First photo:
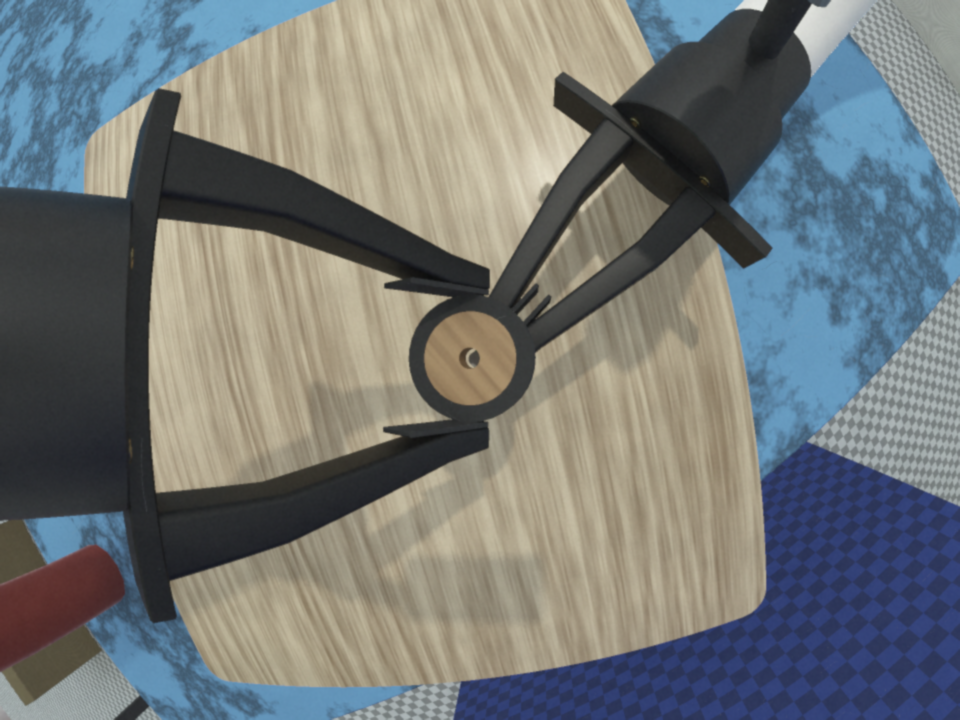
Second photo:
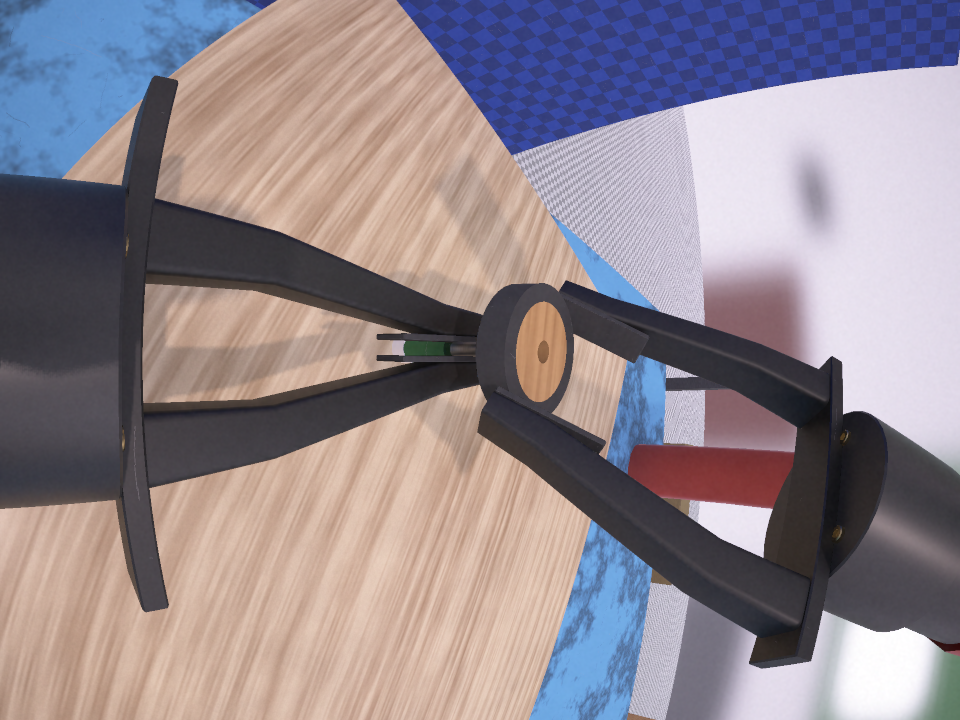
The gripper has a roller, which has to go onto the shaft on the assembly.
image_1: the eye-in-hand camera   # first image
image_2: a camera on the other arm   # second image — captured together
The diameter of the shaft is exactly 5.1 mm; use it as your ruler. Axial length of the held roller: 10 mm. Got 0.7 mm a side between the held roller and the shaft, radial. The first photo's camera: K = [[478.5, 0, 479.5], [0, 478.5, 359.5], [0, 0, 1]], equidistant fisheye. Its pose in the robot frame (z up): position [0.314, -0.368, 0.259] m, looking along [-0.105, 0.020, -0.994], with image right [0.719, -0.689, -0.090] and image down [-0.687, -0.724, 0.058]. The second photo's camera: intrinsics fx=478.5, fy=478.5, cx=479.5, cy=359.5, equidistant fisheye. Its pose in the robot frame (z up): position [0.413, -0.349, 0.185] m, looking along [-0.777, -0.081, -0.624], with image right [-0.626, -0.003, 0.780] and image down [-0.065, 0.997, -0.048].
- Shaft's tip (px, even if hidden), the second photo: [509, 350]

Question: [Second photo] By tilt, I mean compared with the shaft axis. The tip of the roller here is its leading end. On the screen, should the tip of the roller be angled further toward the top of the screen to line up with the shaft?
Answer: No

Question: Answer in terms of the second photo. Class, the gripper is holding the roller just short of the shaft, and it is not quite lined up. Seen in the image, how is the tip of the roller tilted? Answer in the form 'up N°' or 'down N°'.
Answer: up 2°
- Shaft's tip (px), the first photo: [476, 359]
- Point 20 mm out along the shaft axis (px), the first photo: [466, 358]

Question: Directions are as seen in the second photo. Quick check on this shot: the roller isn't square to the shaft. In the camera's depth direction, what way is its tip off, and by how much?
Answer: Toward the camera, 2°
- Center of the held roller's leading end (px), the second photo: [514, 350]
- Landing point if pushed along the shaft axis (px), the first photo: [476, 358]
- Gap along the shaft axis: 2.3 mm
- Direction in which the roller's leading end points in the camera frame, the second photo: [-0.79, -0.06, 0.61]
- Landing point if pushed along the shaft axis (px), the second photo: [508, 350]
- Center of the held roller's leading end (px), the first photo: [475, 358]
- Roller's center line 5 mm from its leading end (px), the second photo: [528, 351]
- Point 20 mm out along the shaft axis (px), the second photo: [567, 351]
